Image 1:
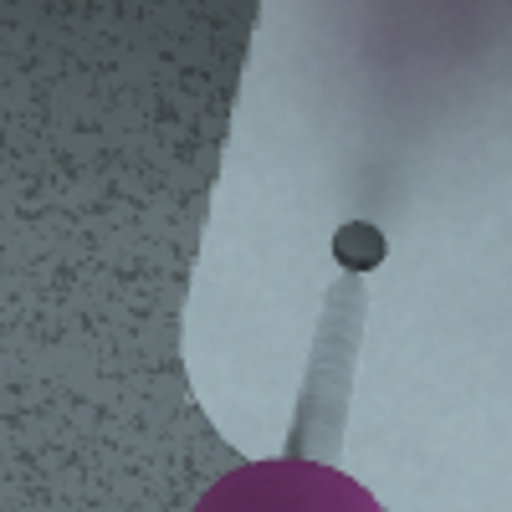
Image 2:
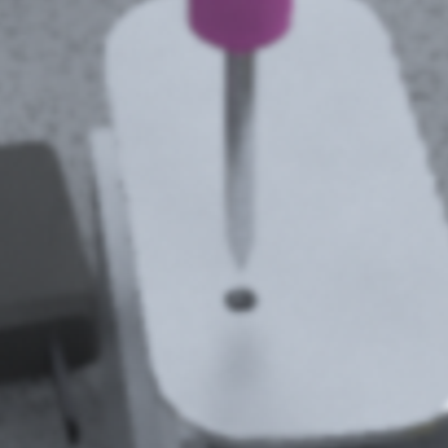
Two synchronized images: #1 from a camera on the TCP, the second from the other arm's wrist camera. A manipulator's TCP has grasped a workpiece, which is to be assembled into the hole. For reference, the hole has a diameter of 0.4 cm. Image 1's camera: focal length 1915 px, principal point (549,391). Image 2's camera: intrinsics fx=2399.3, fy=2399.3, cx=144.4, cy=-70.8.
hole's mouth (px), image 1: (358,246)
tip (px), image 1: (353,271)
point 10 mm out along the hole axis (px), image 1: (346,304)
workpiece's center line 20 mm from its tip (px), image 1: (324,402)
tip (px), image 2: (240,272)
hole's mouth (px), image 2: (240,300)
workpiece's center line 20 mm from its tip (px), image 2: (240,139)
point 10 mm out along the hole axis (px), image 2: (240,236)
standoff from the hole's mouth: 4.5 mm
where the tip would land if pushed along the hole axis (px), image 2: (240,300)
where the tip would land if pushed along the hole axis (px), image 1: (358,246)
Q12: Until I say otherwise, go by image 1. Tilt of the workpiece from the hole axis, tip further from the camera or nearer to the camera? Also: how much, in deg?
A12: 0.0°
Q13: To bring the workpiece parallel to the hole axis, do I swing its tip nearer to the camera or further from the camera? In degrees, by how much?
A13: 0.0°
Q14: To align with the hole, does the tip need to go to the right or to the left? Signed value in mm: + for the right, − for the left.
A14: 0.0
